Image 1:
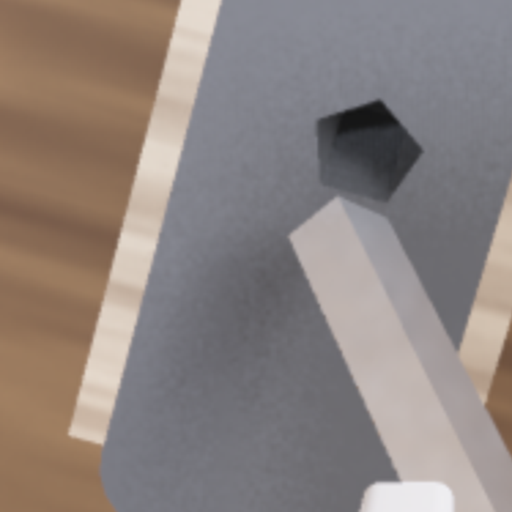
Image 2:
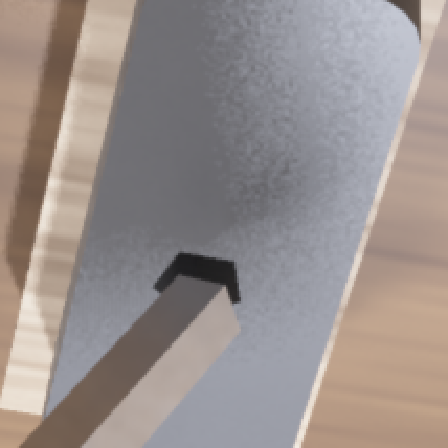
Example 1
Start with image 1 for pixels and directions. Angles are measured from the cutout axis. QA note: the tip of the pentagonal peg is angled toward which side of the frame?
Left
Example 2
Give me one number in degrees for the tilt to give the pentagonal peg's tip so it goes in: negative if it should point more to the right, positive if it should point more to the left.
-24.6°
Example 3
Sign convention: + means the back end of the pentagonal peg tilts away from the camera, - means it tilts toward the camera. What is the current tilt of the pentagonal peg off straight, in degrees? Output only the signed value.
+4.7
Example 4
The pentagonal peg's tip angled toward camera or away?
toward
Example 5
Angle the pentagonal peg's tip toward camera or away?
away
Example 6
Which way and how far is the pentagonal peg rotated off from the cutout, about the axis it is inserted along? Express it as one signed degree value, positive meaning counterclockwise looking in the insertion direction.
+16.2°
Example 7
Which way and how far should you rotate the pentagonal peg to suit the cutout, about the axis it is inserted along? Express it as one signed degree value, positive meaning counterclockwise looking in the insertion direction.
-16.2°
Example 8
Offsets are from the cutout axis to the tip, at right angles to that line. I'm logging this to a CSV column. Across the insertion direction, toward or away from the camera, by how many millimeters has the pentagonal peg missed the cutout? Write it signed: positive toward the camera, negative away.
-3.6
